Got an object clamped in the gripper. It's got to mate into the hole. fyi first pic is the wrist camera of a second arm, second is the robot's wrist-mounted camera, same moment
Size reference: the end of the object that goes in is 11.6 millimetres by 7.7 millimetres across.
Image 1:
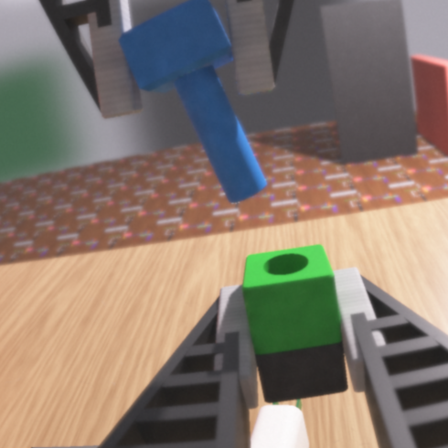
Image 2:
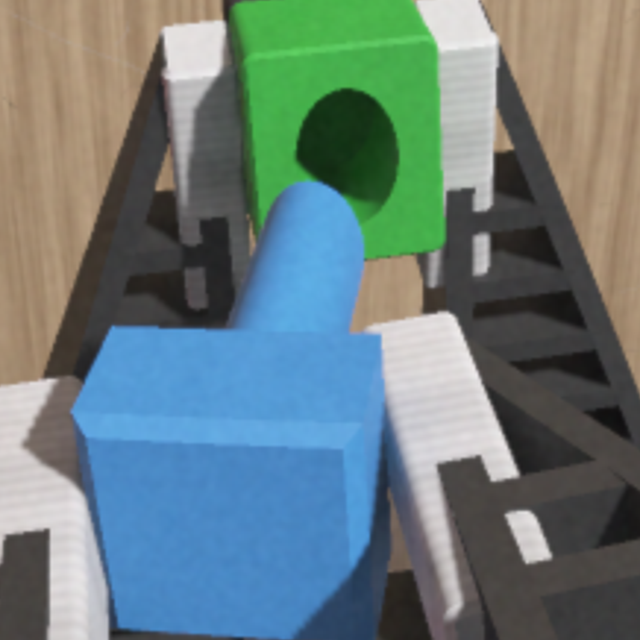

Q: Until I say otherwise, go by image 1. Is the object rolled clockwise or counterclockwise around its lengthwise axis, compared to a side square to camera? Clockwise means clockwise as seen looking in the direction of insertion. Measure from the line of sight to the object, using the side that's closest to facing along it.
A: Clockwise
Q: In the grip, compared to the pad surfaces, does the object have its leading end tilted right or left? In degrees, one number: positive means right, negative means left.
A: 16
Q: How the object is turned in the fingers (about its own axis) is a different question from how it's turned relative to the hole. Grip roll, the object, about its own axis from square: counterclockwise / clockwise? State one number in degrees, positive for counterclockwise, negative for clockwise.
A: -3
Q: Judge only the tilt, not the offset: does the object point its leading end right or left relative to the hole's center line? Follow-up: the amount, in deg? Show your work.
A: Leading end at [248, 193]
30 mm back along its center line: [178, 41]
If it were straight, that would be at [223, 28]
The difference has a component of 46.4 px left
At about 5.62 px/mm, that's 46.4 / 5.62 = 8.3 mm
Its back end leans asin(8.3 / 30) = 16° that way, so its leading end points right
Answer: Right, 16°
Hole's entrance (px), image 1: [285, 263]
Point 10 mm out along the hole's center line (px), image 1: [277, 212]
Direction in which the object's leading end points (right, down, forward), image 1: [0.41, 0.89, 0.21]
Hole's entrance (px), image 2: [347, 158]
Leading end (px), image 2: [313, 249]
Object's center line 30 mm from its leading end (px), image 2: [238, 497]
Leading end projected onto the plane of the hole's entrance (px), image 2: [290, 168]
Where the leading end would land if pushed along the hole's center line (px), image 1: [260, 267]
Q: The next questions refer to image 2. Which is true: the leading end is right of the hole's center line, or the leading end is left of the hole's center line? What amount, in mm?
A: Left, 4.7 mm
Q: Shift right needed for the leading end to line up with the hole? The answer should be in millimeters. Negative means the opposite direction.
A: 4.7
